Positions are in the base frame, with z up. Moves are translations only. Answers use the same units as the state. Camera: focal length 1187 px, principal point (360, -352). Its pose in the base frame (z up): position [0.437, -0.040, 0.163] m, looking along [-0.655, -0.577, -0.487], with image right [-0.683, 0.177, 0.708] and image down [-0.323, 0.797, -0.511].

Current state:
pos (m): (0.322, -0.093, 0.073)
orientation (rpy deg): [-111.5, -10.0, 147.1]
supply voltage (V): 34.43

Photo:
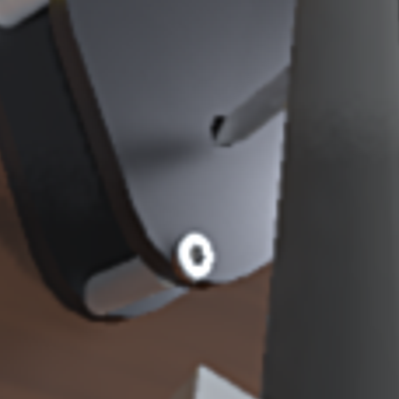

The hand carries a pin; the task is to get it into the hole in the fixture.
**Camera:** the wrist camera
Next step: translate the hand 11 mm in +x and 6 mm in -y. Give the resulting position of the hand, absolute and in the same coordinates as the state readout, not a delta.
(0.333, -0.099, 0.073)
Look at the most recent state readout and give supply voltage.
34.43 V
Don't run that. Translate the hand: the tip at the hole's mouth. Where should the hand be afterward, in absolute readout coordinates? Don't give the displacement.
(0.320, -0.095, 0.073)
